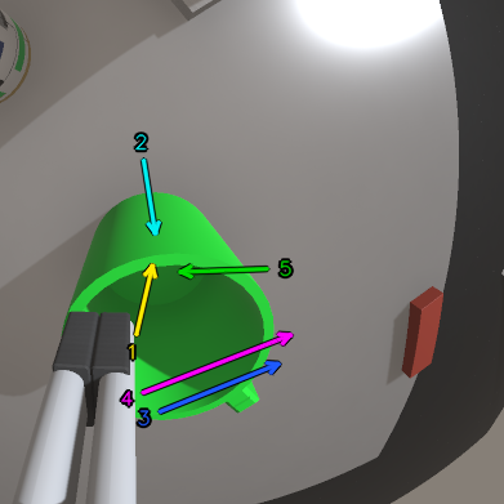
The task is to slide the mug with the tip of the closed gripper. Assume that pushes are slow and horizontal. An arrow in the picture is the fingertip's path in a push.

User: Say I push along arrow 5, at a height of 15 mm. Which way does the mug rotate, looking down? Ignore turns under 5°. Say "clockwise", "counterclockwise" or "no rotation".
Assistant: no rotation
